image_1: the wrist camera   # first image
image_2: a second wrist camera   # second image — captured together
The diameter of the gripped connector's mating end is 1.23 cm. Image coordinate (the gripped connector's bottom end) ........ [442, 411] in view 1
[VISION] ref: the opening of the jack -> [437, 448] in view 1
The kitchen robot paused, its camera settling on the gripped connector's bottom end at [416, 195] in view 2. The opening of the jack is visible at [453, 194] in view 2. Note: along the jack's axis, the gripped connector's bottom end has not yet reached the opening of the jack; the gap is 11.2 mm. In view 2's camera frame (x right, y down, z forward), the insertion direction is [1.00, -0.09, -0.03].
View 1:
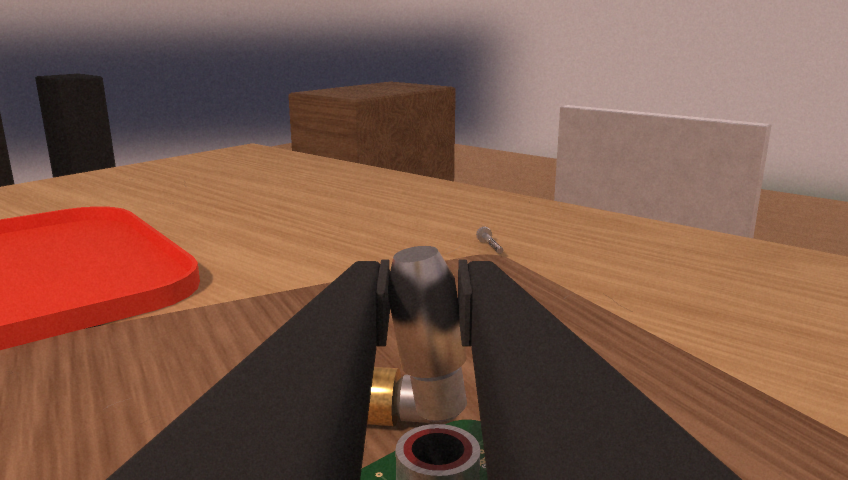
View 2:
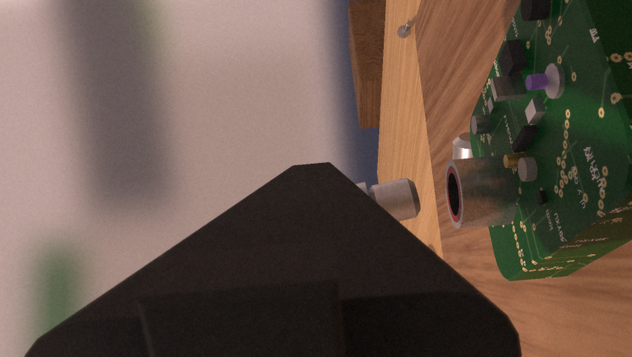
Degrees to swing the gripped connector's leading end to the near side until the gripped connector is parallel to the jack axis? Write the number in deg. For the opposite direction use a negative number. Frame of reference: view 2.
-3.4
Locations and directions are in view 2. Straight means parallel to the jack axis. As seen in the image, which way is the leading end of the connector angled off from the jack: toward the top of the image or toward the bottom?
top
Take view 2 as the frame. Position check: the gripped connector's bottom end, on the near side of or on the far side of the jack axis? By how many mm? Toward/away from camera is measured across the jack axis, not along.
Near side, 2 mm
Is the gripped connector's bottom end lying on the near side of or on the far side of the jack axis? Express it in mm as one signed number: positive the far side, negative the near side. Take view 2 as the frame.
-2
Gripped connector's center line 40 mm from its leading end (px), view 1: [416, 257]
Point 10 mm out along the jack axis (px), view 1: [438, 413]
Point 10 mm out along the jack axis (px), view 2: [420, 197]
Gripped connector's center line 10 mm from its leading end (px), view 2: [384, 203]
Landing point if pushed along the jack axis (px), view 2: [454, 192]
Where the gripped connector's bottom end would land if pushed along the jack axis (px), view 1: [442, 451]
